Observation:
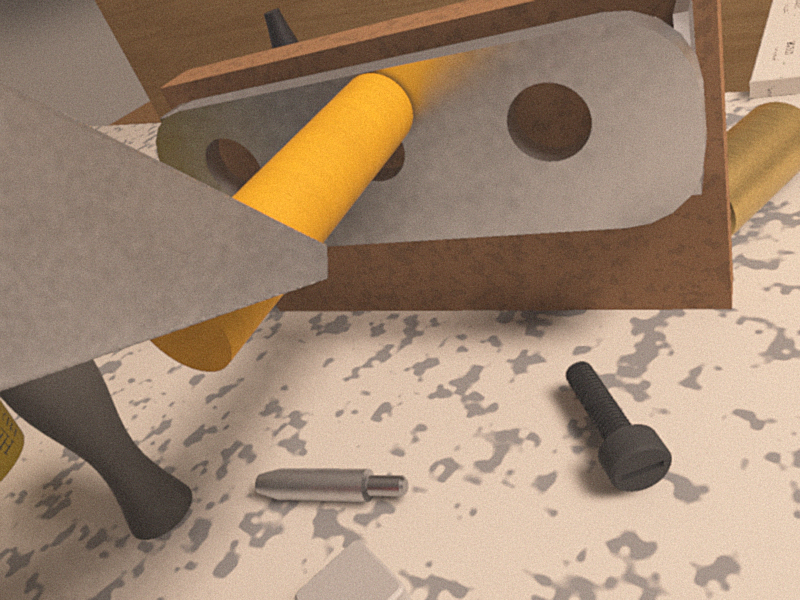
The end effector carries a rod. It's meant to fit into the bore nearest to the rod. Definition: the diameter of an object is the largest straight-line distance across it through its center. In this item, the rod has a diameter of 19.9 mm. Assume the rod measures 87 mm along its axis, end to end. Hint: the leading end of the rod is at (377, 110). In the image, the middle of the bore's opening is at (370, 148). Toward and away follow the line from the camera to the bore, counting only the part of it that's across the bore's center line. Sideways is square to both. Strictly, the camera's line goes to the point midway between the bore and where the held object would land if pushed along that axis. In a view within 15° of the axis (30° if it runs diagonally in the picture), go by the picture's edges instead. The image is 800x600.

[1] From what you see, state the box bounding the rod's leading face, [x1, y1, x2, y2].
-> [342, 73, 412, 145]

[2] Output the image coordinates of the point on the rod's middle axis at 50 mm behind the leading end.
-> (284, 214)

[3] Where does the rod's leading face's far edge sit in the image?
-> (357, 133)

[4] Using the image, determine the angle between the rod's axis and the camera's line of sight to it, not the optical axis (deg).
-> 35°

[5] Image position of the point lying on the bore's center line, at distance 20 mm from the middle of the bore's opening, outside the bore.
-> (339, 186)

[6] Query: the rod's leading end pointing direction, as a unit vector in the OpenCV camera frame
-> [0.37, -0.63, 0.68]

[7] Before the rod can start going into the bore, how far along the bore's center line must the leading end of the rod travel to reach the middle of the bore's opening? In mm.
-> 0.8 mm

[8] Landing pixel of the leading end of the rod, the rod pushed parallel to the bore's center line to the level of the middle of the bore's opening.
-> (378, 109)

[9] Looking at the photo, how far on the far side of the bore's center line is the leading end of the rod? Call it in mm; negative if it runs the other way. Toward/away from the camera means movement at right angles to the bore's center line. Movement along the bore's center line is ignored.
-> -11.4

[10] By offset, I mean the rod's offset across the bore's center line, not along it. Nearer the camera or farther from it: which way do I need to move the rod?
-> Farther from it.

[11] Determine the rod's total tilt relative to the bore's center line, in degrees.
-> 0°
